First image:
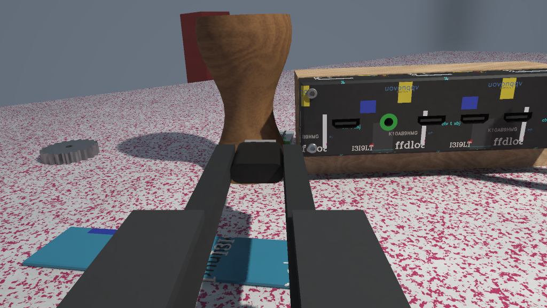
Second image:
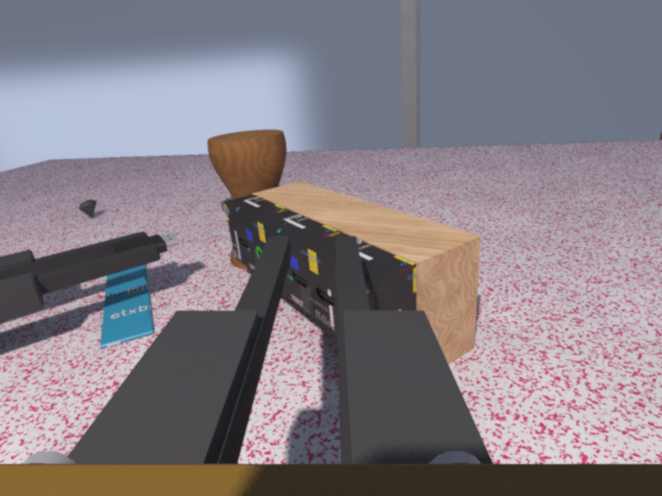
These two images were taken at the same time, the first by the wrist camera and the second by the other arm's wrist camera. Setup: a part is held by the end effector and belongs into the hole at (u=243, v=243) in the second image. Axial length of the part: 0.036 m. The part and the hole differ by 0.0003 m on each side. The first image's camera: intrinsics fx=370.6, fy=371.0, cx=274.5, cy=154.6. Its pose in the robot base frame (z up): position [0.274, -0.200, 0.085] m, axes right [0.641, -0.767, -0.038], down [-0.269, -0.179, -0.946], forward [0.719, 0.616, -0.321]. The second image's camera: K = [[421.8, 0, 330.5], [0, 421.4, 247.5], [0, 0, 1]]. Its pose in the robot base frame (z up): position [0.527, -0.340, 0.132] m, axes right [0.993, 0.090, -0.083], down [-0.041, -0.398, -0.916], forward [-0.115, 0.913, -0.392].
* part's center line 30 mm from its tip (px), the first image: (257, 167)
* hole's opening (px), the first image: (345, 123)
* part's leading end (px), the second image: (176, 238)
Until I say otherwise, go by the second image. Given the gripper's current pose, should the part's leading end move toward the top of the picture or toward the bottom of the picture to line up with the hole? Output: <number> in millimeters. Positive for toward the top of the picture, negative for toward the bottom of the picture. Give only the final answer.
-14.8
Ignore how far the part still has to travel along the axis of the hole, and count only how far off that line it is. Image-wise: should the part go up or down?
Down
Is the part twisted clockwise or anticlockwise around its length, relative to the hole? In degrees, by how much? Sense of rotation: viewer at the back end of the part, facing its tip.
clockwise, 2 degrees
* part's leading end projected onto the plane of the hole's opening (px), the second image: (218, 227)
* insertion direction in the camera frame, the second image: [0.82, -0.29, 0.50]
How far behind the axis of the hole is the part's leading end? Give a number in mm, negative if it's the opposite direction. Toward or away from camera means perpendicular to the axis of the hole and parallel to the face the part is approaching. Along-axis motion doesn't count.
41.8
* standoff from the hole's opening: 29.2 mm
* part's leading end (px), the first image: (260, 144)
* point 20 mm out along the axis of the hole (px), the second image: (212, 252)
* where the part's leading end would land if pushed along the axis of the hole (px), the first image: (262, 128)
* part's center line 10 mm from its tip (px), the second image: (161, 242)
